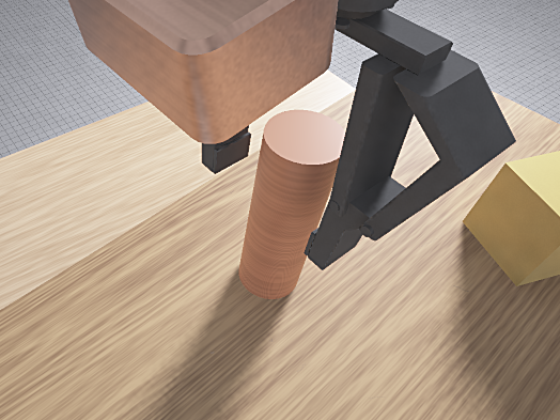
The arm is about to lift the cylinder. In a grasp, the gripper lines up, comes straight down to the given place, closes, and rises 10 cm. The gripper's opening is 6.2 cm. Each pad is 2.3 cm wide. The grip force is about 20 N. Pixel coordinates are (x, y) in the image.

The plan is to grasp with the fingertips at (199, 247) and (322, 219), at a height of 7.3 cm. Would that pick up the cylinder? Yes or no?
No
